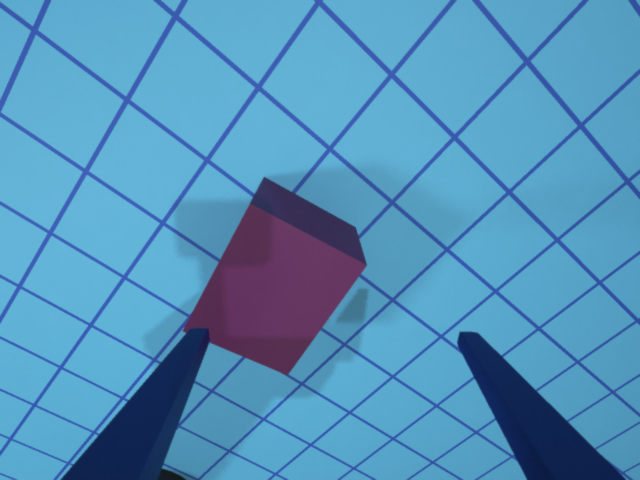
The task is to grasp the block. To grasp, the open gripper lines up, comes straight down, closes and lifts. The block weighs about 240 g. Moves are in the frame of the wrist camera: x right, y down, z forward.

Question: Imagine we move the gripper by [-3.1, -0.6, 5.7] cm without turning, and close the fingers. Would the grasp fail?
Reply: No
